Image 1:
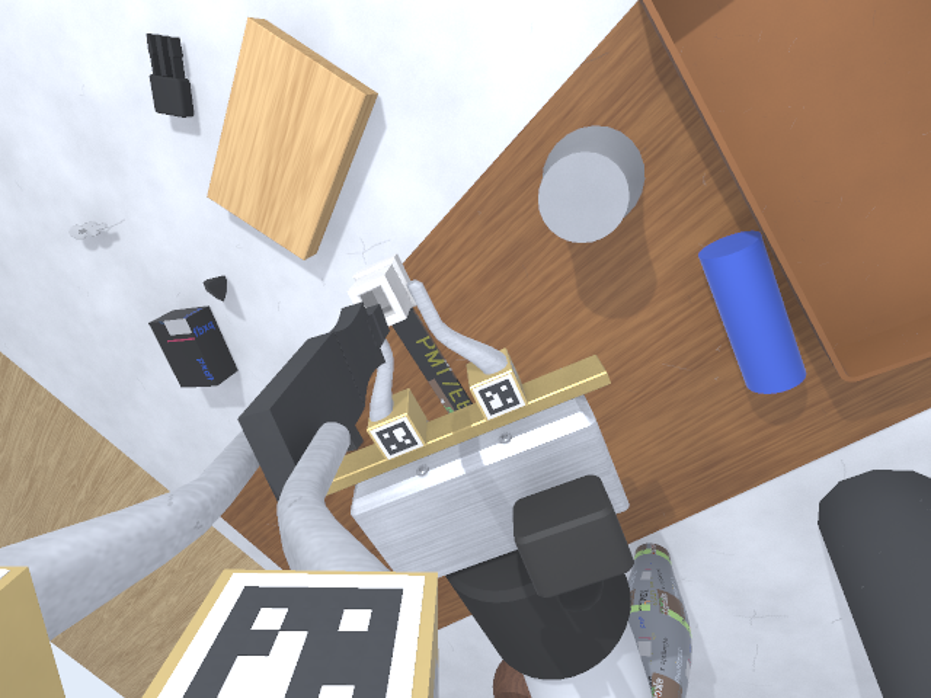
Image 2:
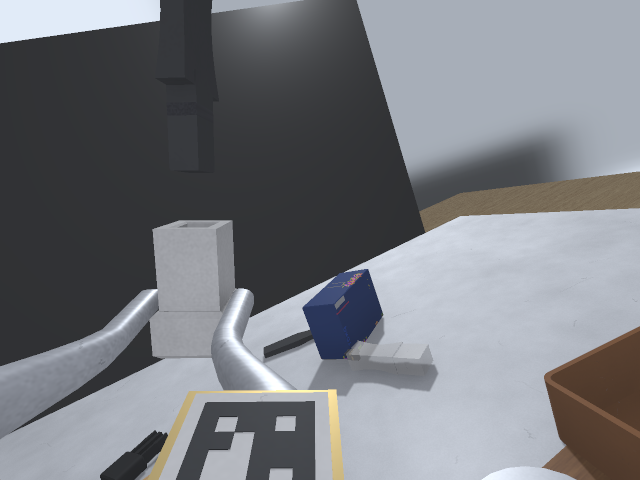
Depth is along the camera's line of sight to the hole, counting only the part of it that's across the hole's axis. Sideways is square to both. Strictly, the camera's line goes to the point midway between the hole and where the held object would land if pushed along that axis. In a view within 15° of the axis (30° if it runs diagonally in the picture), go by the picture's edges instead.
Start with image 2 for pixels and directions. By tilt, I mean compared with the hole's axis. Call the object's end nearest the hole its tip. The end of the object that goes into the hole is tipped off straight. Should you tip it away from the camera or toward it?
away

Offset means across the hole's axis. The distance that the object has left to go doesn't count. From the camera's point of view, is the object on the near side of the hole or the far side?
The near side.

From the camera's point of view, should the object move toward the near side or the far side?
Toward the far side.

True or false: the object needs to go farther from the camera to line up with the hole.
True
